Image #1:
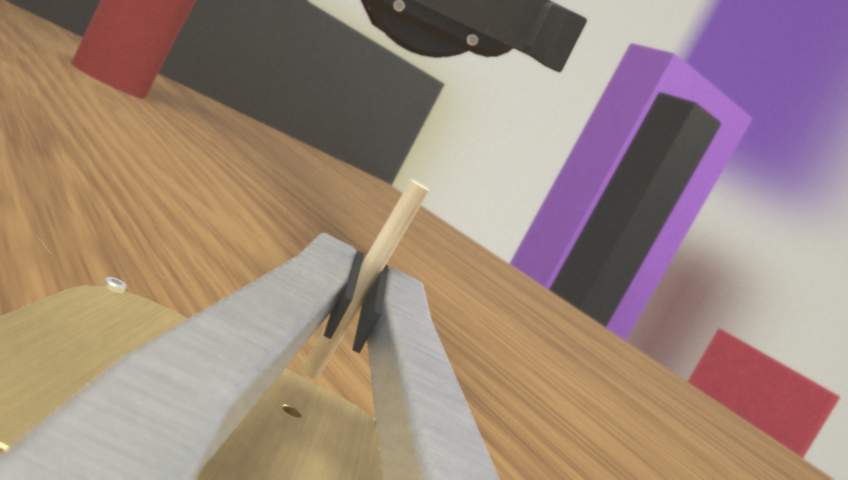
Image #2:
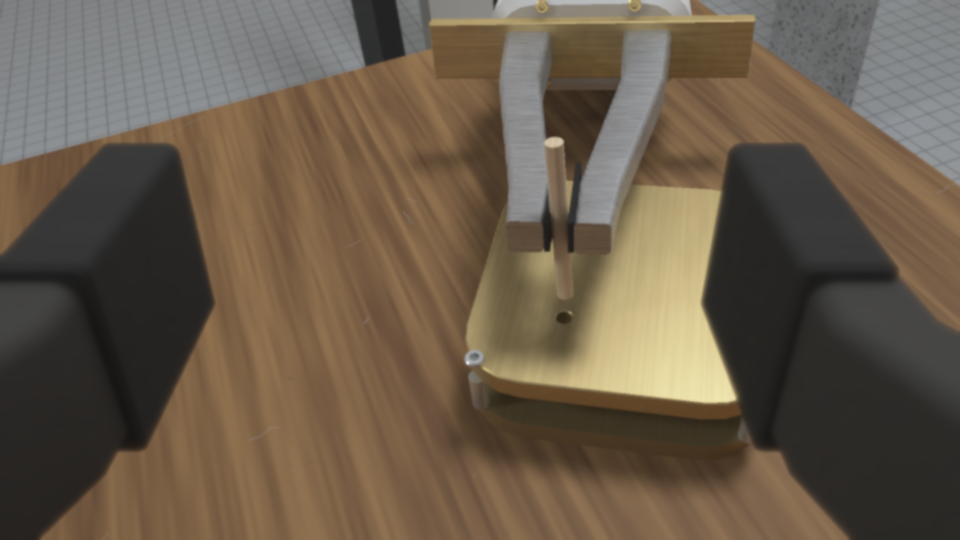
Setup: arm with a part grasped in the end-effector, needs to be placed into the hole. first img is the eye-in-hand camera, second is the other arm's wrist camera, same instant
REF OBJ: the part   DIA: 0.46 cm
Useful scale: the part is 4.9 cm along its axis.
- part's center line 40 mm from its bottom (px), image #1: [399, 220]
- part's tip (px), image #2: [565, 294]
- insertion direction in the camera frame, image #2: [0.09, 0.72, 0.69]

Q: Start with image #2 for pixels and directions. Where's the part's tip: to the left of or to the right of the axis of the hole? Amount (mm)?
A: right, 0.5 mm
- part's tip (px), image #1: [309, 372]
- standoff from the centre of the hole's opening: 9.7 mm
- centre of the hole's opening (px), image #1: [292, 411]
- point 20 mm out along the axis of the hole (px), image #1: [332, 334]
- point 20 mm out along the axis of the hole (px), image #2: [562, 266]
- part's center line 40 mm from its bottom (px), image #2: [556, 173]
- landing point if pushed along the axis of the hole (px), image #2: [566, 317]
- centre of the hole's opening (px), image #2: [564, 317]

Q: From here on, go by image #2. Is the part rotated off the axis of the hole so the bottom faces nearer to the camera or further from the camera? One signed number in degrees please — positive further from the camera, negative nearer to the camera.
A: -4

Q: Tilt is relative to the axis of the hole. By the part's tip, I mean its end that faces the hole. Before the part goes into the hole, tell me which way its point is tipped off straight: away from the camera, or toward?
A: Toward
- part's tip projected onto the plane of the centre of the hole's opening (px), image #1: [290, 409]
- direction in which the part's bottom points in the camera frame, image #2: [0.12, 0.76, 0.64]

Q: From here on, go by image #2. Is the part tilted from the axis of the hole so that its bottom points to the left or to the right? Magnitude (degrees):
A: right, 2 deg

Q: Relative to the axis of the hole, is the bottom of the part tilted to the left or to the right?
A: right

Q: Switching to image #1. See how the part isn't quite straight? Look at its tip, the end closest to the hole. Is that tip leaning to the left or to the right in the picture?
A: Left

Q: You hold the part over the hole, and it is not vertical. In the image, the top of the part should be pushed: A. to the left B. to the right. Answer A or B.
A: A
